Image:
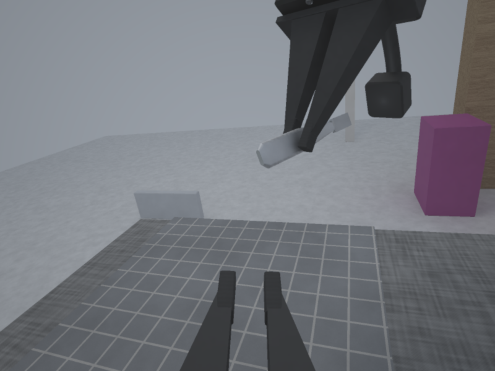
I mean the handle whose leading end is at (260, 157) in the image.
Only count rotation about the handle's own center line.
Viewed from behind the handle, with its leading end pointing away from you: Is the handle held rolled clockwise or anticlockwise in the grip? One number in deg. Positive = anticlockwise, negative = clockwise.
-19
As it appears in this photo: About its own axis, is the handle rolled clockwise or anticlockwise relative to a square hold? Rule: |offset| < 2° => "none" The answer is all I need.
Anticlockwise
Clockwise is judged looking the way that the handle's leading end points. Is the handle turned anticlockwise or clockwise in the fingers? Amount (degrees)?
19° clockwise
